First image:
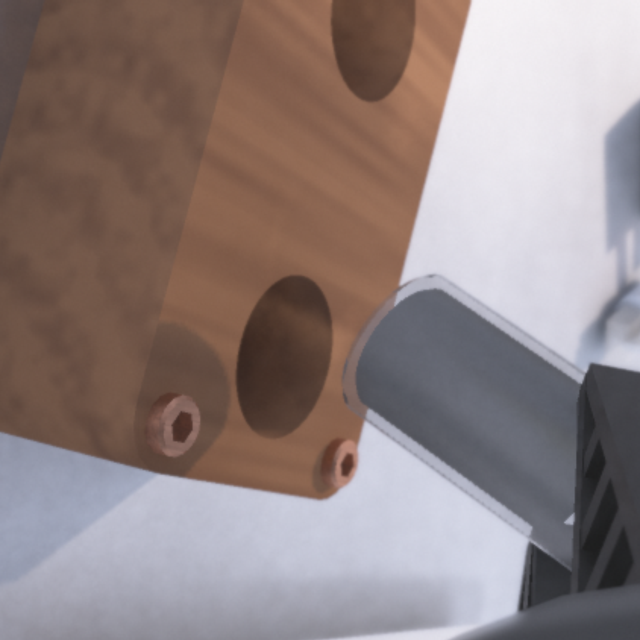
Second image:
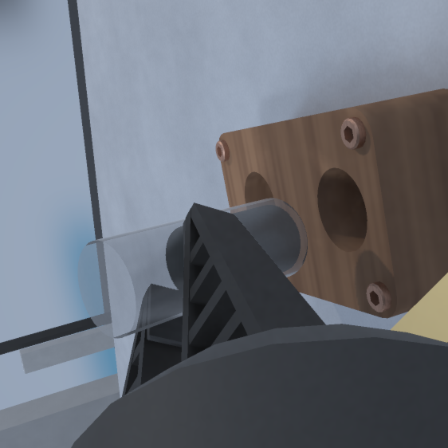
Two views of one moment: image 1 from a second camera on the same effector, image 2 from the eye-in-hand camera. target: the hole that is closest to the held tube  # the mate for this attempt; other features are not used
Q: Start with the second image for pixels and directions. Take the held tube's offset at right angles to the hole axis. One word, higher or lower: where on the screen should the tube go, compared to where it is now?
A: higher
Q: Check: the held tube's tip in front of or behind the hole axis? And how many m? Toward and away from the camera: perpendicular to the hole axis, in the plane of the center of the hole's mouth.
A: 0.0049 m behind
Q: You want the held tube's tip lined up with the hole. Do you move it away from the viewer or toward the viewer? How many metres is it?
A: 0.0049 m toward
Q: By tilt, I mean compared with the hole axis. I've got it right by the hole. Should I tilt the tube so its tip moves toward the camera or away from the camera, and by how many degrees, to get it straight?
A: Tip toward the camera, 21°
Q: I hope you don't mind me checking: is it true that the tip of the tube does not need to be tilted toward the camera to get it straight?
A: No
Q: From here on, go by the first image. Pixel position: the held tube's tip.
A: (393, 340)
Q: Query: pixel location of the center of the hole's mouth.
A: (287, 357)
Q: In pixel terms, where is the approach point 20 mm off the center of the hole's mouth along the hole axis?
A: (433, 389)
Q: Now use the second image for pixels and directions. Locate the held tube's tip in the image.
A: (278, 237)
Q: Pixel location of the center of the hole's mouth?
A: (340, 210)
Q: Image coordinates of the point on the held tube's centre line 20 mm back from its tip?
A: (217, 255)
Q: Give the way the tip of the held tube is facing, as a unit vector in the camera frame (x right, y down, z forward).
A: [0.74, -0.21, 0.63]
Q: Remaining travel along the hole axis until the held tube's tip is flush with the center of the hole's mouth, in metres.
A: 0.0151 m
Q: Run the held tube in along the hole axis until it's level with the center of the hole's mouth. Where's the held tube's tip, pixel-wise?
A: (332, 222)
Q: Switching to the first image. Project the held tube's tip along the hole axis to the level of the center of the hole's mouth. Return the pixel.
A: (282, 316)
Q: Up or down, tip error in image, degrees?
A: Up 21°
